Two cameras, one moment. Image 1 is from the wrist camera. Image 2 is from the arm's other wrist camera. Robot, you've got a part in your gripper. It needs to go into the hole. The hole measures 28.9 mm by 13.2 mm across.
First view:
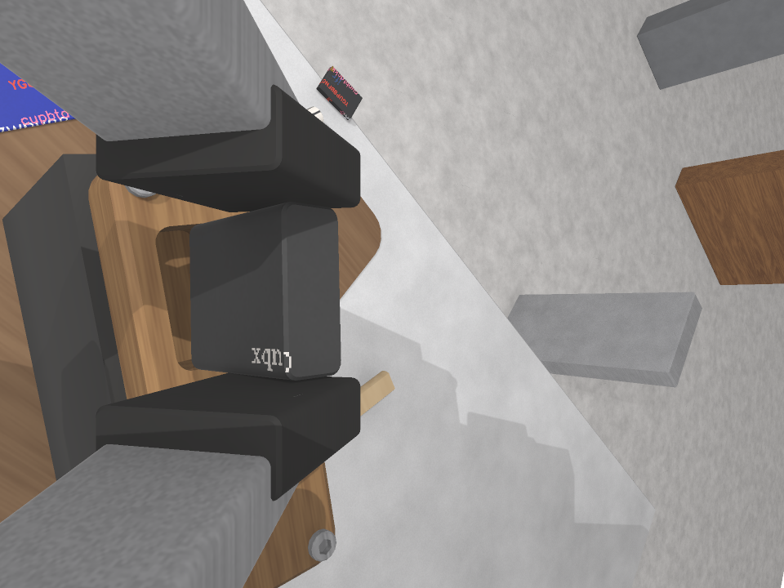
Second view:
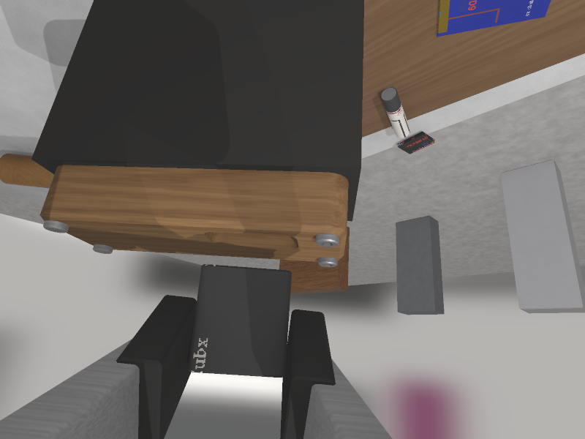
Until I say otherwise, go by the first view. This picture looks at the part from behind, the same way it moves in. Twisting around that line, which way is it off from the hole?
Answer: Clockwise.
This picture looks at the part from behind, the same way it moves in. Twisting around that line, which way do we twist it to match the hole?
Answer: Counterclockwise.
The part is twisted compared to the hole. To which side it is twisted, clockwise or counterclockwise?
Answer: Clockwise
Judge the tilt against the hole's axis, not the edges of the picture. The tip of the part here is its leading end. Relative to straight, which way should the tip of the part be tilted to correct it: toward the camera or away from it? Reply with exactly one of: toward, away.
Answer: away
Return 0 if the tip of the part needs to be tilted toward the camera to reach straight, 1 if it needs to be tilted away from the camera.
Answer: 1
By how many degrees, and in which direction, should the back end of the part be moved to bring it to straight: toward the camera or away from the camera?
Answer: 7°, toward the camera
